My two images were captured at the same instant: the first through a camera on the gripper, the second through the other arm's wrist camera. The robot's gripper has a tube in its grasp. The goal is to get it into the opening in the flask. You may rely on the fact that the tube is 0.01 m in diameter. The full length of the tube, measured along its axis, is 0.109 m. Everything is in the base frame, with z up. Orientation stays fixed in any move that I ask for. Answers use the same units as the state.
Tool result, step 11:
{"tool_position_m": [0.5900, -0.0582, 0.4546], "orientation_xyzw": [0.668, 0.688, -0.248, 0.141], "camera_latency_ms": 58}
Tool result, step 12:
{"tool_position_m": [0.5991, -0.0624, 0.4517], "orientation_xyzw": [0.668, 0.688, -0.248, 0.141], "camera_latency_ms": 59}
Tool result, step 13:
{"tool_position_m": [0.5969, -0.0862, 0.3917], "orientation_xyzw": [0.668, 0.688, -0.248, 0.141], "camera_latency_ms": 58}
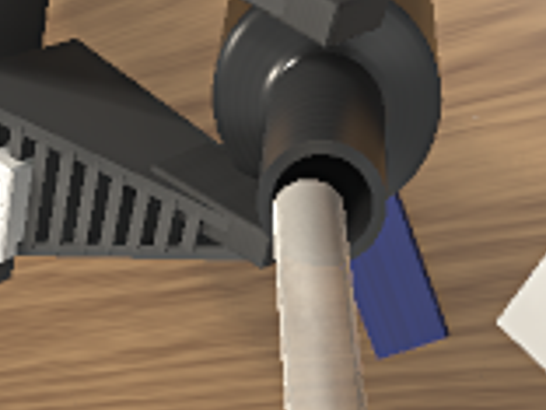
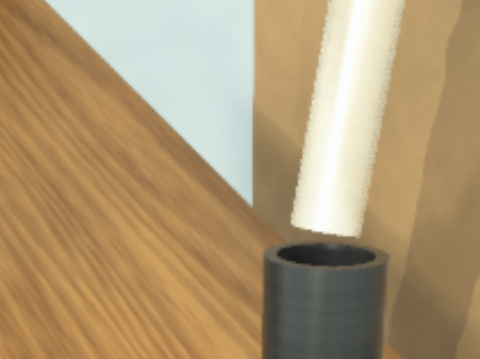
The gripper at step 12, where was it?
[0.5991, -0.0624, 0.4517]
